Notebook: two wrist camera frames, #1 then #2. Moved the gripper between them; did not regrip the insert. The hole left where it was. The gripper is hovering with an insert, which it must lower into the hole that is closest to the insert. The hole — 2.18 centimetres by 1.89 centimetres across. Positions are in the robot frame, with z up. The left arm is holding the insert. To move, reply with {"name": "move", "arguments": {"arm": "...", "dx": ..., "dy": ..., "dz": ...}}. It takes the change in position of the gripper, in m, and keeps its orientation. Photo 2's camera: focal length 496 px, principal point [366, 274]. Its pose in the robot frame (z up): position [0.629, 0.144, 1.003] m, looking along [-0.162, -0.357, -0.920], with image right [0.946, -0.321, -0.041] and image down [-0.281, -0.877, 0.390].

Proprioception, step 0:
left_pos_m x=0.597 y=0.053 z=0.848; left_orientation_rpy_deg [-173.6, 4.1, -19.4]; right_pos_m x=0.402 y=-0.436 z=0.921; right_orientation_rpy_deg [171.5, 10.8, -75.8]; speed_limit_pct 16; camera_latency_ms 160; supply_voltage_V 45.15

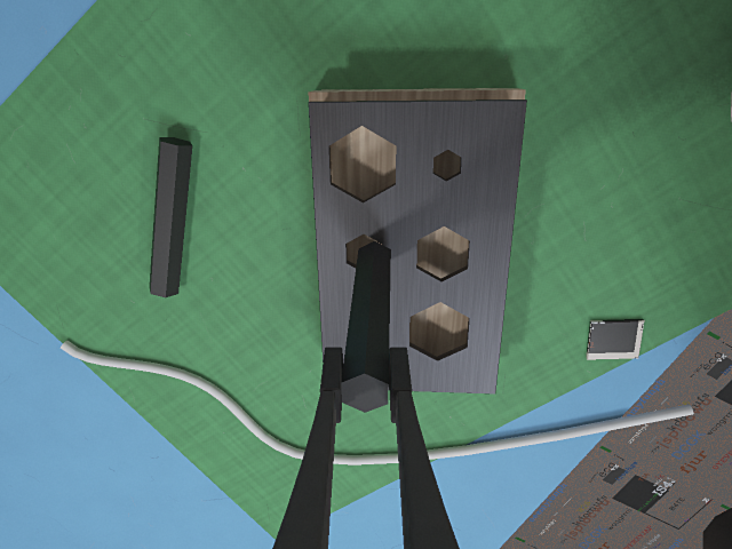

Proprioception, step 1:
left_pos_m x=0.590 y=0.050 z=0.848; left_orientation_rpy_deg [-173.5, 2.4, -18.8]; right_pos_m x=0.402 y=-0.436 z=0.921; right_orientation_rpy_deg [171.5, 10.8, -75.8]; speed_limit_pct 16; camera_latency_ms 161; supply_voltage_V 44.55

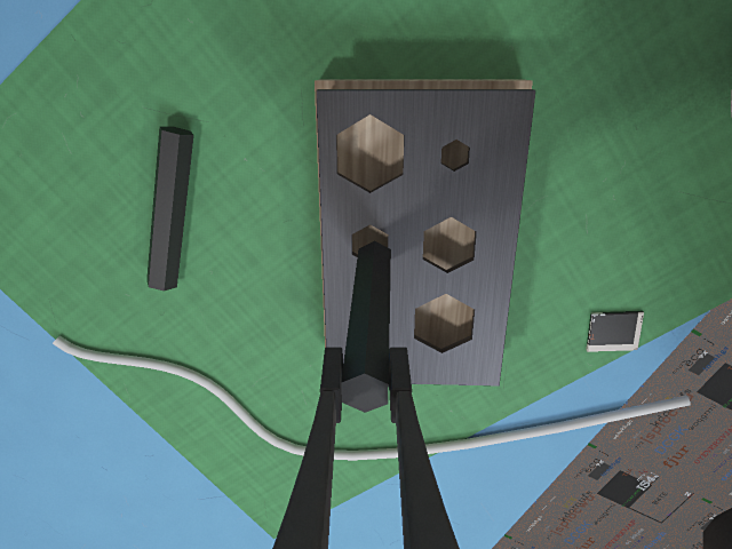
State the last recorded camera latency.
161 ms

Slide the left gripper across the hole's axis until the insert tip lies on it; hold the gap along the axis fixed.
{"name": "move", "arguments": {"arm": "left", "dx": -0.001, "dy": 0.005, "dz": 0.000}}
